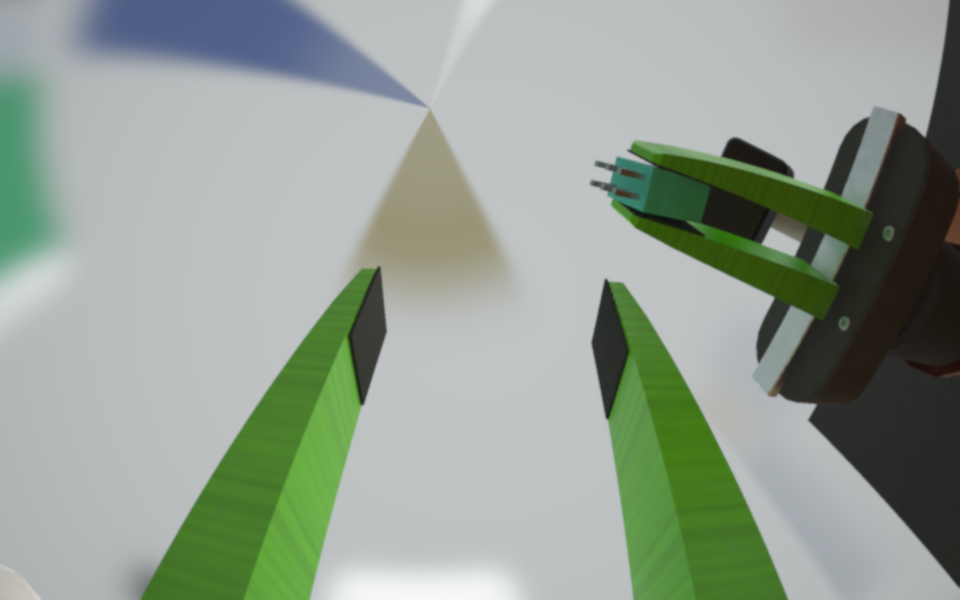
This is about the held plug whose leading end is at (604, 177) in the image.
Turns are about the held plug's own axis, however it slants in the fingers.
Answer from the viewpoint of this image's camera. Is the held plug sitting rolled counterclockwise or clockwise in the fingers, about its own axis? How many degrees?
6 deg counterclockwise
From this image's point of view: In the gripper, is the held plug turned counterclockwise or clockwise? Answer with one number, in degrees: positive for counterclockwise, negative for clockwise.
6
